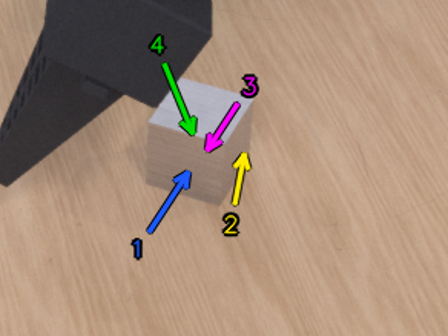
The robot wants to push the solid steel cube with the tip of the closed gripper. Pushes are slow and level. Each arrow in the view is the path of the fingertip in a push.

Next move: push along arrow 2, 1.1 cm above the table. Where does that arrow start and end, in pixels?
From [234, 203] to [244, 155]

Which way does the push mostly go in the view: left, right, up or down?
up

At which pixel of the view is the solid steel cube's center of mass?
[199, 141]

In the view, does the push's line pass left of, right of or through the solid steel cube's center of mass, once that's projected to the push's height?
Right of it

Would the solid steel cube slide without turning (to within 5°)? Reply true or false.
false
